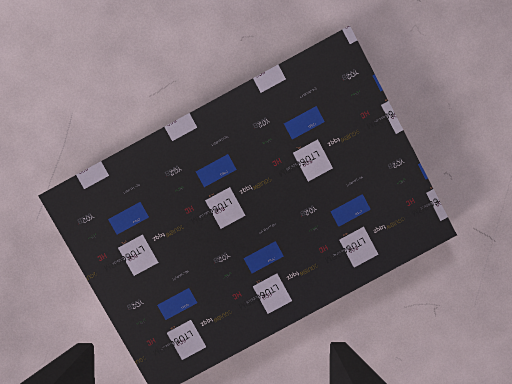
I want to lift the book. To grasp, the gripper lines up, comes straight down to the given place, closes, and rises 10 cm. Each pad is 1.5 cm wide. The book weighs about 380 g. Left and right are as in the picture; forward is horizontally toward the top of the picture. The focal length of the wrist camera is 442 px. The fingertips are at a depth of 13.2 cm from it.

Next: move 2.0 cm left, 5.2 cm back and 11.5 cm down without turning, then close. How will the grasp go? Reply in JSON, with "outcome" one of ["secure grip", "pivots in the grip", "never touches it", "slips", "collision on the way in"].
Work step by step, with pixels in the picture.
Open fingertips: (131, 363) and (256, 362)
Their height above the table: 1.1 cm
Way in: clear.
The fingers overlap it by 0.9 cm from their tips.
They meet a corner or a slope.
That's too steep for friction to hold.
Answer: {"outcome": "slips"}

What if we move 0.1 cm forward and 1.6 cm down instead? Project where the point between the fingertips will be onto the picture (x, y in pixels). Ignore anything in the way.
(216, 339)

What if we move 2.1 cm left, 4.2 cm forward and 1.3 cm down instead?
(148, 220)

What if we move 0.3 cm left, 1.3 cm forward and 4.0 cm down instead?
(213, 284)

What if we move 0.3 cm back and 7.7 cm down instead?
(225, 297)
